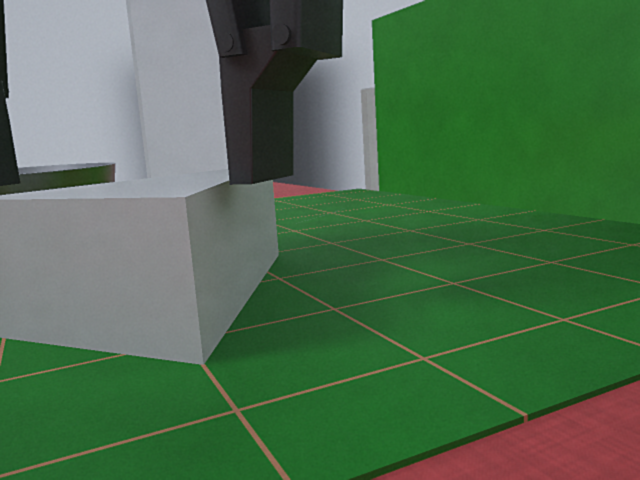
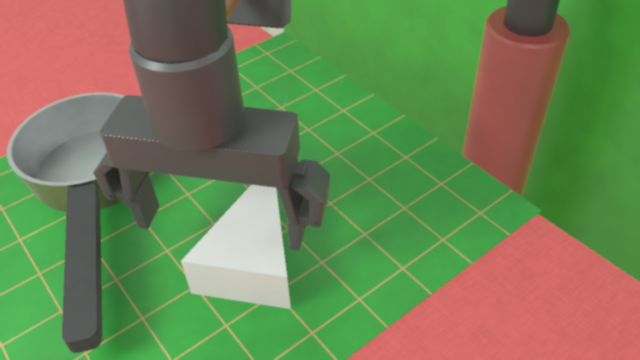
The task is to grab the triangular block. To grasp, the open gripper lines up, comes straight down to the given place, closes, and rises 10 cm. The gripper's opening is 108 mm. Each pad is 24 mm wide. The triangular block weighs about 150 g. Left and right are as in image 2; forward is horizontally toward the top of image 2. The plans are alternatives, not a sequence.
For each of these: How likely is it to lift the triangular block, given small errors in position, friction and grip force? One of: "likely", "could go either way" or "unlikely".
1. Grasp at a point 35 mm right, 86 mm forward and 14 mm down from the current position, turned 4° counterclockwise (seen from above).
unlikely
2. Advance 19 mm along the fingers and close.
likely
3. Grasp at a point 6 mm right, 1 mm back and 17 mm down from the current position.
likely
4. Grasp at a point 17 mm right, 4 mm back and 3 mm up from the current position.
unlikely
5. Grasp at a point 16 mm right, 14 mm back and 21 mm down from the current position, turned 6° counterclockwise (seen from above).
likely
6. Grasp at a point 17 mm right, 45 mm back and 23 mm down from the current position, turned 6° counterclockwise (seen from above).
likely
